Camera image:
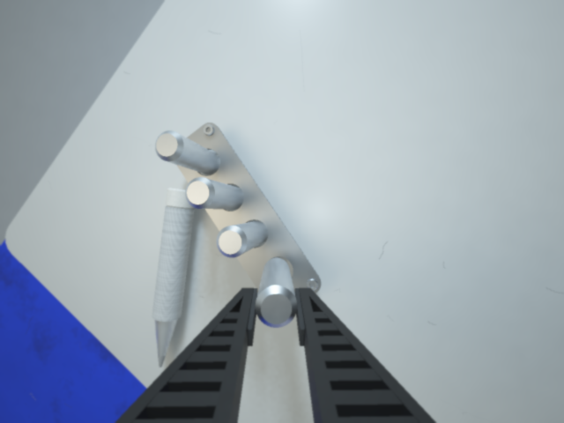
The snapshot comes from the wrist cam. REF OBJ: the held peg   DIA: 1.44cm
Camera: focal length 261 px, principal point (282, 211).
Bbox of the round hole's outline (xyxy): [264, 256, 293, 285]
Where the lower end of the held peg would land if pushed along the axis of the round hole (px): (278, 266)
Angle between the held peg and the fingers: 14°
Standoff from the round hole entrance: 9 mm
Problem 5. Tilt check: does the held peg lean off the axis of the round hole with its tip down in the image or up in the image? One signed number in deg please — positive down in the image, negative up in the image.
1
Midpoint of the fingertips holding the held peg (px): (276, 295)
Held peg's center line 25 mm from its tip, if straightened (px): (267, 282)
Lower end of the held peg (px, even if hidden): (276, 270)
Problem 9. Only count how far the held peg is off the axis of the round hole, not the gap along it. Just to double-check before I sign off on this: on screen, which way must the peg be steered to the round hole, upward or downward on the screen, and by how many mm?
Downward, 2 mm
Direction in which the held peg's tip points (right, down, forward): [-0.02, 0.01, 1.00]
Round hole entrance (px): (278, 270)
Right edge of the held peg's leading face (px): (285, 270)
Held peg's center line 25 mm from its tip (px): (276, 281)
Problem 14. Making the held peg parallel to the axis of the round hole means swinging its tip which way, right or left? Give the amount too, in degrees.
9° right
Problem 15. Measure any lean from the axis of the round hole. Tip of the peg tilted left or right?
Left
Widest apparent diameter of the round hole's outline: 29 px
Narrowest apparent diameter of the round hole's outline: 28 px
